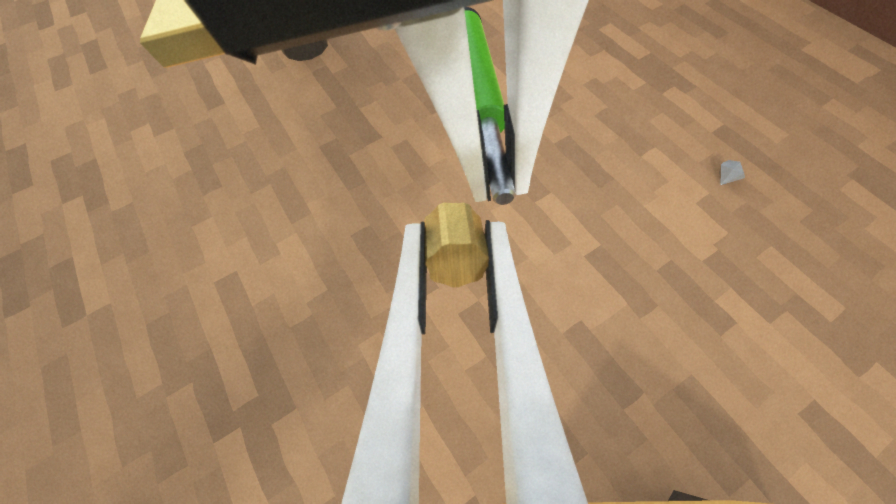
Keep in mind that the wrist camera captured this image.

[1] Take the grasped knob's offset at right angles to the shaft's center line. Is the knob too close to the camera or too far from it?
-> Too far

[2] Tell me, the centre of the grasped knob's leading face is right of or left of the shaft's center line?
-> left

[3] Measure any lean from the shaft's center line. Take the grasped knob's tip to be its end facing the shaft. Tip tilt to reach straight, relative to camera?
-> 14° toward the camera.

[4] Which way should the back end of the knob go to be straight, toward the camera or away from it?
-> Away from the camera, by 14°.
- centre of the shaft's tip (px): (504, 199)
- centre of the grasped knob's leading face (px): (452, 224)
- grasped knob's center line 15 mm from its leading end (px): (456, 256)
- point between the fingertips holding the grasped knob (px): (455, 231)
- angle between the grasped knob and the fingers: 15 degrees
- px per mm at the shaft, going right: 3.3
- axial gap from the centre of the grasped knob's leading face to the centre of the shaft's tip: 3 mm
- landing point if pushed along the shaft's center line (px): (451, 216)
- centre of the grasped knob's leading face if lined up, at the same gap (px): (506, 206)
